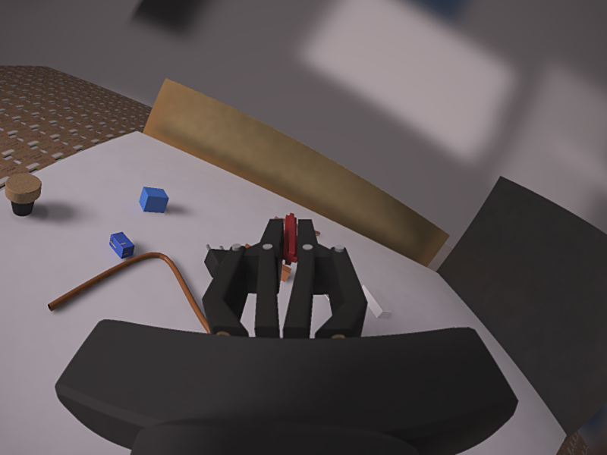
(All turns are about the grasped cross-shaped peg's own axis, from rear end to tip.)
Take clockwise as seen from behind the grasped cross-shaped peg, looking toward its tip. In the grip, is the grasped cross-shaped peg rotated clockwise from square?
yes
